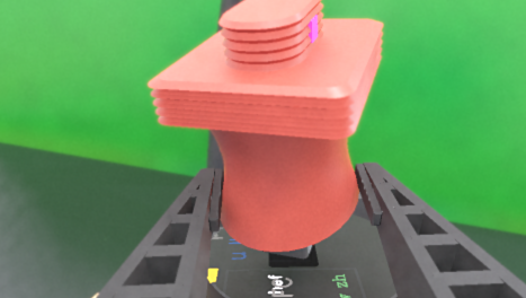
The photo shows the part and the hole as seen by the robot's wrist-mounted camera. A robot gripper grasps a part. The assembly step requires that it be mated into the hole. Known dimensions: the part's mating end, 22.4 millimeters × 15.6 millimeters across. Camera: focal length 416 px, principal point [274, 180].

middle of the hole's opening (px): [291, 247]
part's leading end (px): [293, 232]
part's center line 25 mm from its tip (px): [287, 167]
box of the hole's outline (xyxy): [268, 230, 319, 267]
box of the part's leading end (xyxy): [260, 208, 322, 259]
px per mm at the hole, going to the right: 3.0
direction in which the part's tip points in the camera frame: [0.09, 0.82, 0.57]
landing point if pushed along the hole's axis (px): [292, 252]
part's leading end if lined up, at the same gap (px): [292, 227]
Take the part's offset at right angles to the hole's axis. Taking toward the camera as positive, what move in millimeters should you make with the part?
-3.1 mm
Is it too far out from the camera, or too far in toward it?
Too far in toward the camera, 3.1 mm.
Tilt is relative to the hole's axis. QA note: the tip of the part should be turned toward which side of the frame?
Left
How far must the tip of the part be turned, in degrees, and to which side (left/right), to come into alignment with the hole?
4 degrees, left
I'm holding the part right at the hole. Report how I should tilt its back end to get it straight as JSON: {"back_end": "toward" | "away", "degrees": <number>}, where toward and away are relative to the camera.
{"back_end": "away", "degrees": 13}
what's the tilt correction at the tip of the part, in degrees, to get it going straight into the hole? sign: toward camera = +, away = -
+13°
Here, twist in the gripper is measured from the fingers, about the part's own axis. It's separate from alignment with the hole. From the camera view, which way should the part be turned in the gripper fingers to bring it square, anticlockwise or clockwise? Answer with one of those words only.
anticlockwise
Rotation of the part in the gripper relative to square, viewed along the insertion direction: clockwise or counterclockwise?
Clockwise
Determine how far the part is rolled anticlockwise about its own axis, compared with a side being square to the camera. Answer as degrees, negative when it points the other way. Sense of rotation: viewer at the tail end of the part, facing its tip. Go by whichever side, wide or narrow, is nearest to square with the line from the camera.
-20
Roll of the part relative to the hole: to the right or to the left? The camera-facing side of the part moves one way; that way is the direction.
left
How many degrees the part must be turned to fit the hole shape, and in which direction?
20° counterclockwise
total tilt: 13°
